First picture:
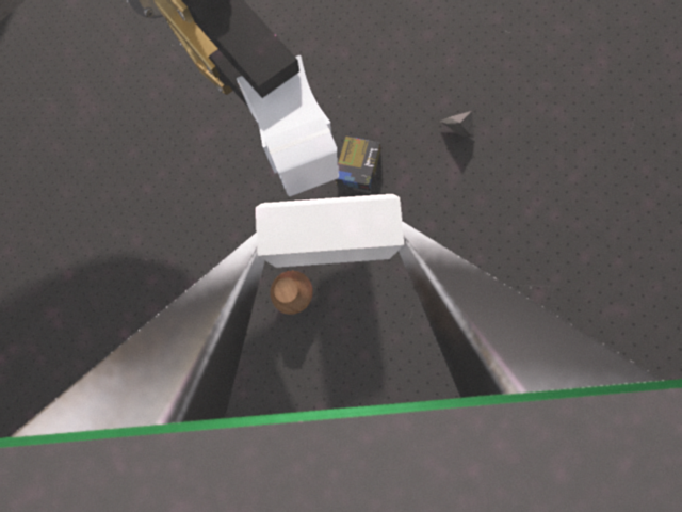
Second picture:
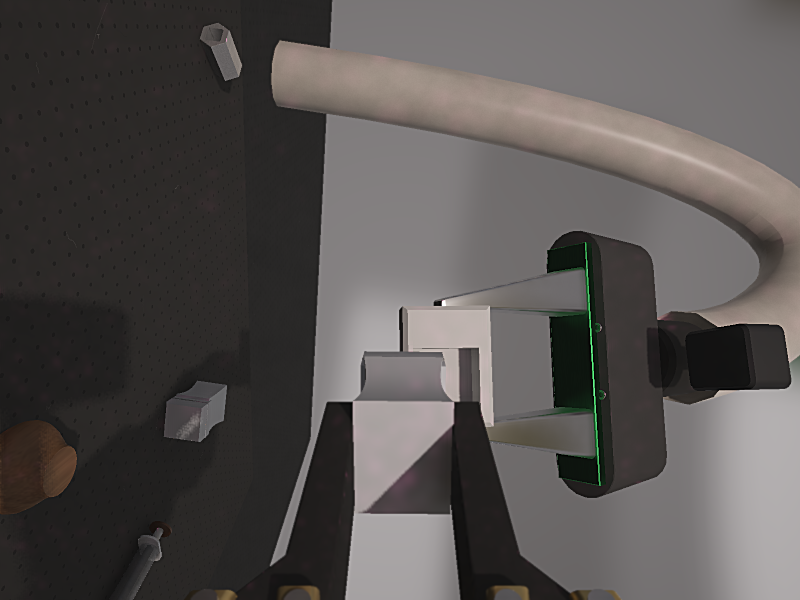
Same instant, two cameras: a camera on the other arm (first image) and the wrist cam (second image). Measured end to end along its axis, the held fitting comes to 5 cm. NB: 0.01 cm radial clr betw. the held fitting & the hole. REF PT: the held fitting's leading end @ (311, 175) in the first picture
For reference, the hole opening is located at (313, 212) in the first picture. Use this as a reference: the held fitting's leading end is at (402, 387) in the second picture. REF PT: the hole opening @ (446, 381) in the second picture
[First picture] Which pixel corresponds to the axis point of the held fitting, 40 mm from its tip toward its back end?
(281, 102)
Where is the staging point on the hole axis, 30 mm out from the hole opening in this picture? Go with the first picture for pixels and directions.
(308, 138)
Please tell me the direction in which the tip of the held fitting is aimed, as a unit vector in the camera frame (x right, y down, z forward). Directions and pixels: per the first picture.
[0.37, 0.90, -0.22]
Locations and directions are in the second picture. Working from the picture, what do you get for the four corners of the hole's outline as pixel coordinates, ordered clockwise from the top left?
(412, 348), (479, 347), (481, 415), (413, 417)
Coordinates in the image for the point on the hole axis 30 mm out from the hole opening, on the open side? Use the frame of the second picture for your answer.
(463, 385)
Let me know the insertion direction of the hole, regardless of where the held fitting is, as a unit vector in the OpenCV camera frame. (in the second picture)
[-0.10, 0.11, 0.99]
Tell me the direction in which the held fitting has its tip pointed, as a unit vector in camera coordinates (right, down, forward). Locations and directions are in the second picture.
[0.00, -0.20, 0.98]
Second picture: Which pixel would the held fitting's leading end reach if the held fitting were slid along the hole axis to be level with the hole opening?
(397, 384)
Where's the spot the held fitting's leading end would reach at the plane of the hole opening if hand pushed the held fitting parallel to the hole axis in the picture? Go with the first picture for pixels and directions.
(314, 224)
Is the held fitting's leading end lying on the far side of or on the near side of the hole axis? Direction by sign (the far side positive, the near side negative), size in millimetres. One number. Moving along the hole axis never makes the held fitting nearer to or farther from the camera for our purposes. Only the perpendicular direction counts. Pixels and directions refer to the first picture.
19.4
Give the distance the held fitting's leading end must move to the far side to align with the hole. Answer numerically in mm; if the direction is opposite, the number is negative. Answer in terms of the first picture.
-19.4
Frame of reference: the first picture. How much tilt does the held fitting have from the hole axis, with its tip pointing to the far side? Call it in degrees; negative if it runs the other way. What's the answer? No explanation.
-6.6
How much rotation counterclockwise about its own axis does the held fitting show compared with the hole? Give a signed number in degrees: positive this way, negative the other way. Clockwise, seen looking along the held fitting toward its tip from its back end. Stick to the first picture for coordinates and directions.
-0.6
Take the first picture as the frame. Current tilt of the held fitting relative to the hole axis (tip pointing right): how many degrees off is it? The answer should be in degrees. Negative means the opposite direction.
17.2
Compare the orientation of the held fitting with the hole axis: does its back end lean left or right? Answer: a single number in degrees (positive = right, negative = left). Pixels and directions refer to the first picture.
-17.2
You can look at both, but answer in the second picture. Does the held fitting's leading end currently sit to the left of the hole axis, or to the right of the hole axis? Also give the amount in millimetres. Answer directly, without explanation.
left, 19.3 mm
